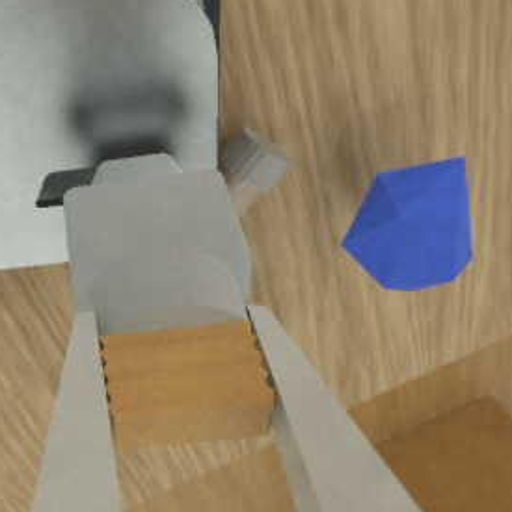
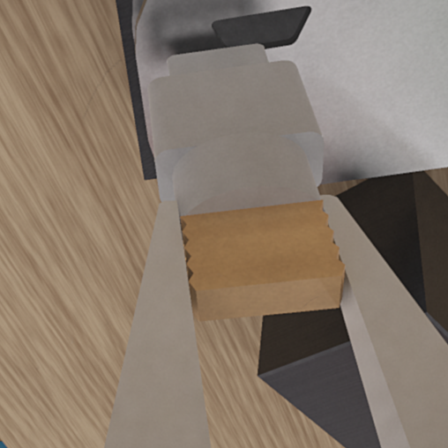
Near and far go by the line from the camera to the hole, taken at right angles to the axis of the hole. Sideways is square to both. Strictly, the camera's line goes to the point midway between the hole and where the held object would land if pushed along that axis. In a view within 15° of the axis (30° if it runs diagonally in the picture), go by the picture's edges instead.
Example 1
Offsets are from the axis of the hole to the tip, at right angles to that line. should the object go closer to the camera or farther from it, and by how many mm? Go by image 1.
farther from the camera, 4 mm

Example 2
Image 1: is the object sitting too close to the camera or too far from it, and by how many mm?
too close to the camera, 4 mm

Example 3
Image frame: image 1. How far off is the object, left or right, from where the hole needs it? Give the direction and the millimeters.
10 mm right

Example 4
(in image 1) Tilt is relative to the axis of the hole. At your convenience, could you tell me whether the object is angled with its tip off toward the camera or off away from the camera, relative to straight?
Away

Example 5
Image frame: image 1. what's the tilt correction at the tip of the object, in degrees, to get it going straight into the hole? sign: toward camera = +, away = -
+2°

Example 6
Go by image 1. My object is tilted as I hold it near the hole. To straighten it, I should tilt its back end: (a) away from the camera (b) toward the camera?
a
